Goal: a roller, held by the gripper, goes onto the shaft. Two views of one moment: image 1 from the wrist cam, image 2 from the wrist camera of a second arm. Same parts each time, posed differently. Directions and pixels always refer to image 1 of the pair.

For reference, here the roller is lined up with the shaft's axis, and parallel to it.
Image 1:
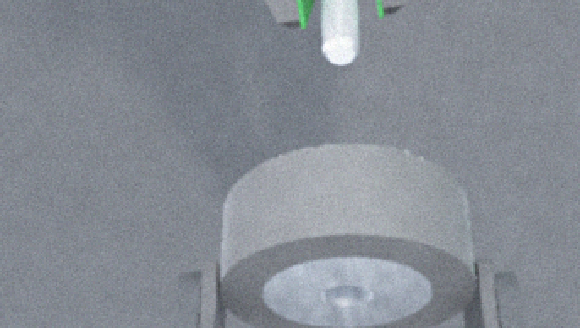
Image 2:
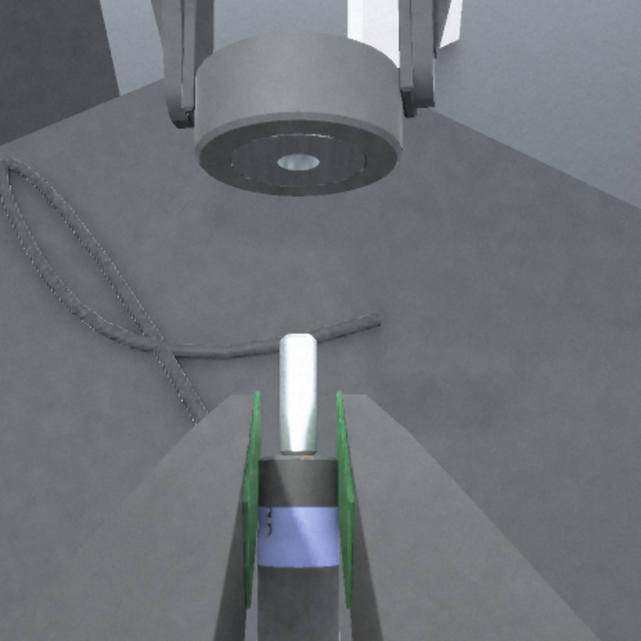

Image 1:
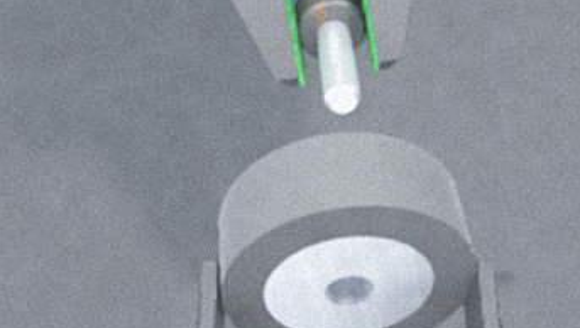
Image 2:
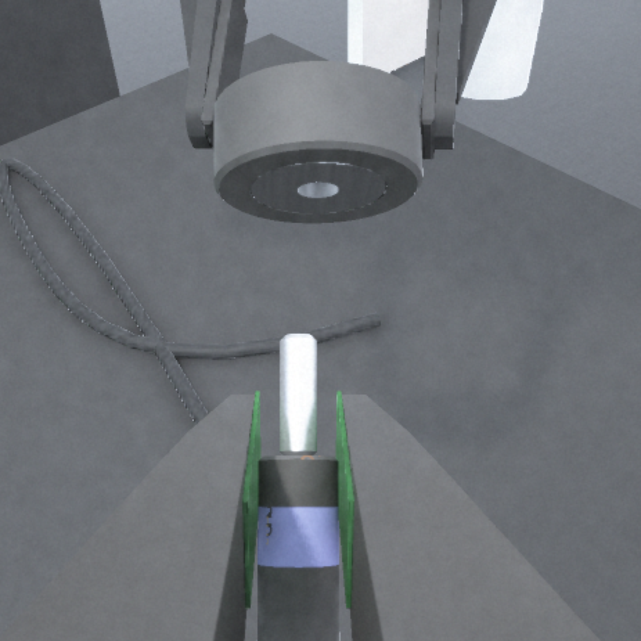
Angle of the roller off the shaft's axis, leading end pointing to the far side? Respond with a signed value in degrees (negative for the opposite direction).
-1
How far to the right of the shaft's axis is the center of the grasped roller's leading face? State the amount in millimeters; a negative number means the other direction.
-3.1
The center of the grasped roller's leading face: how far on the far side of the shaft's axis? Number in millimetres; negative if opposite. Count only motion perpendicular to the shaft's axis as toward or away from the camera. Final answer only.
0.2
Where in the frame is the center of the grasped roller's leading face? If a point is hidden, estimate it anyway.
[338, 216]
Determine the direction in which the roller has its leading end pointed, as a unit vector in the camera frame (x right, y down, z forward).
[-0.09, -0.79, 0.61]

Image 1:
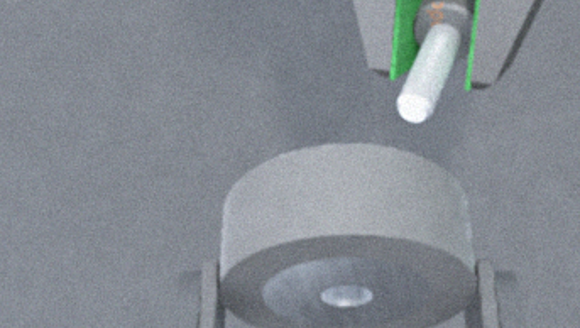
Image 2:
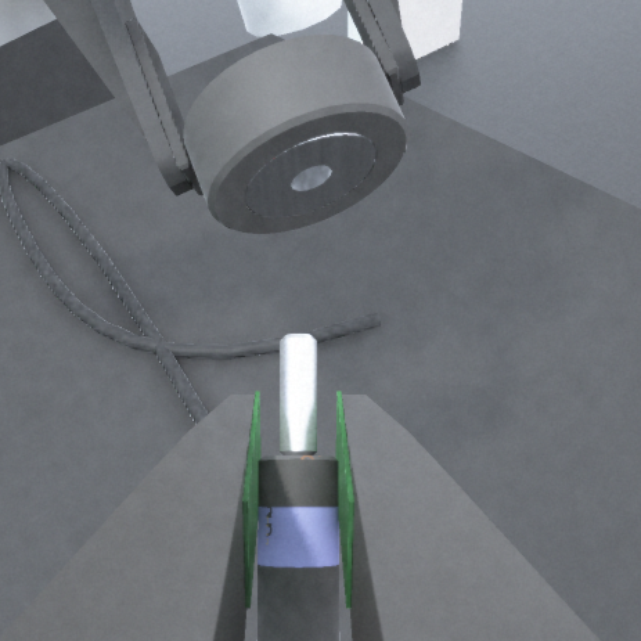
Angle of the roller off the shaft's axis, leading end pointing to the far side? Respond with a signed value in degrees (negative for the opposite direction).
-1
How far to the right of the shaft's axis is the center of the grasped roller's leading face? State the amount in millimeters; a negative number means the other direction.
-3.1
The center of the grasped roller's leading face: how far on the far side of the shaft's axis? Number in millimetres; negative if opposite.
-2.7
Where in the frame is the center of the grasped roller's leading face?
[345, 211]
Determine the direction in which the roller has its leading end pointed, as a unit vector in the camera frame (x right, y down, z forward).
[0.00, -0.89, 0.46]

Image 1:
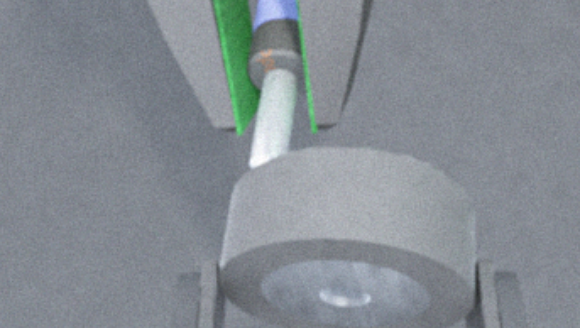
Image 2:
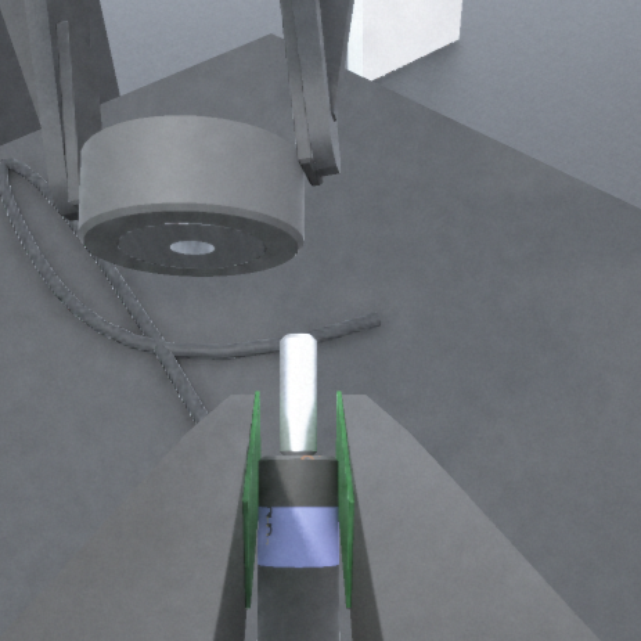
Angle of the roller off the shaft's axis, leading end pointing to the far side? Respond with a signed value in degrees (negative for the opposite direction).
-1
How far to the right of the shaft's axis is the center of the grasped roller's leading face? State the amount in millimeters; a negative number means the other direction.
12.9
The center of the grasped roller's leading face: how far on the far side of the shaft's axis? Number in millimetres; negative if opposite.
-11.1
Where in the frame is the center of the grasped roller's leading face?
[352, 210]
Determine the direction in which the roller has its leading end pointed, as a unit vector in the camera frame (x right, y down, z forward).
[0.10, -0.90, 0.43]

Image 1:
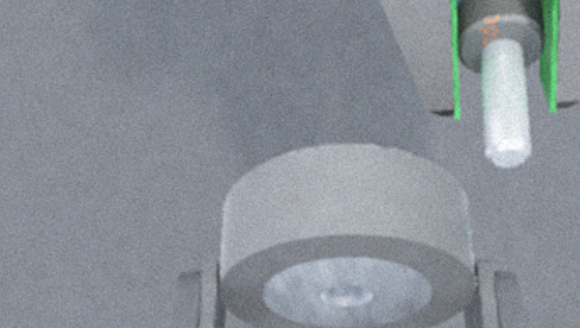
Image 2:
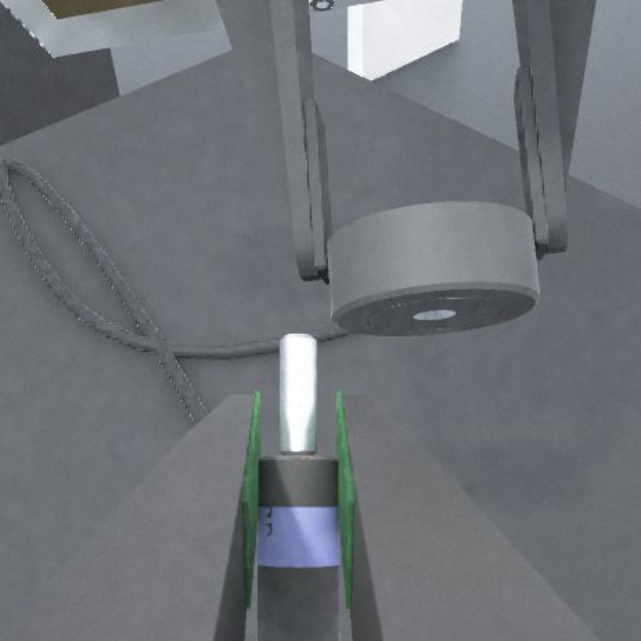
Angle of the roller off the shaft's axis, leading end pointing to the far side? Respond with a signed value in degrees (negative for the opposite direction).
-1
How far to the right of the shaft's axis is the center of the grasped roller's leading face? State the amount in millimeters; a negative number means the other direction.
-21.2
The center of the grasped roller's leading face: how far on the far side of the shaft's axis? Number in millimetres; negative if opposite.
5.6
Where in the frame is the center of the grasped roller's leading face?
[345, 211]
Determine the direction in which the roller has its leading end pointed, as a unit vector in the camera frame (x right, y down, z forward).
[0.00, -0.89, 0.46]
